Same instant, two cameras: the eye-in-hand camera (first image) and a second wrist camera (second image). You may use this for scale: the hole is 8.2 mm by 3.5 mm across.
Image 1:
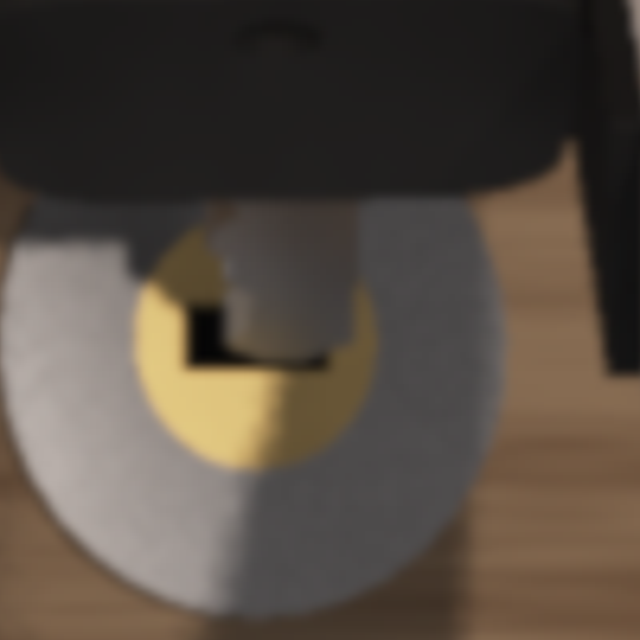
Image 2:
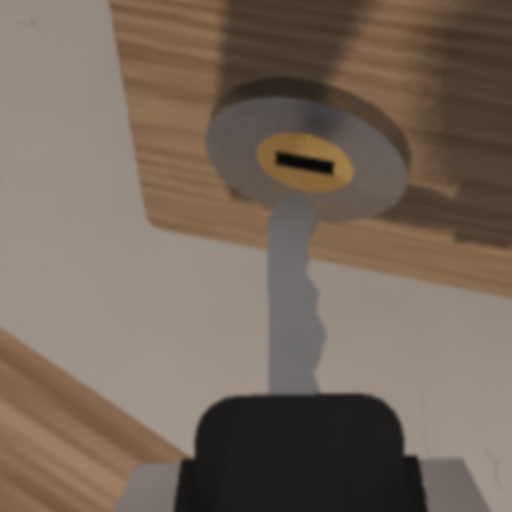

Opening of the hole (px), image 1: [257, 338]
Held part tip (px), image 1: [283, 335]
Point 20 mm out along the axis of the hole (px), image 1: [350, 306]
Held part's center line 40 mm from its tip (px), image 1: [278, 63]
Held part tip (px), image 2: [294, 198]
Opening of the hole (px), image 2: [304, 163]
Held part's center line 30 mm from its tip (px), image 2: [298, 421]
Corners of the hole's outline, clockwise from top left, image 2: [275, 150], [334, 161], [334, 175], [275, 164]
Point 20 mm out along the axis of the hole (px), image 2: [270, 287]
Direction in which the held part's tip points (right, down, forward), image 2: [-0.02, -0.93, 0.36]
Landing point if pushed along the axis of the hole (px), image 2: [305, 161]
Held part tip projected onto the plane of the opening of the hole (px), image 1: [256, 344]
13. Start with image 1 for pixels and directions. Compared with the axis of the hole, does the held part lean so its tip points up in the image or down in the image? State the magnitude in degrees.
Down, 12°
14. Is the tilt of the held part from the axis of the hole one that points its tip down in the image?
Yes
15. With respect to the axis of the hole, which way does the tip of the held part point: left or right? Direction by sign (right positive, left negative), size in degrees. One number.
14
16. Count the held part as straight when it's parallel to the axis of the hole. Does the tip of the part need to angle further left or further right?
Further left
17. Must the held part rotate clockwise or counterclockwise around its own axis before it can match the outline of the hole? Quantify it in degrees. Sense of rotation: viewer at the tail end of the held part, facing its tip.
Counterclockwise, 1°
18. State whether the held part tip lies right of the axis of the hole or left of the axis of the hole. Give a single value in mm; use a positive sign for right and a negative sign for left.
0.0
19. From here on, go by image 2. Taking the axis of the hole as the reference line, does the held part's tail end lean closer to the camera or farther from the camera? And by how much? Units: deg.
Farther, 11°
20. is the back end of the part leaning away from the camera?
yes
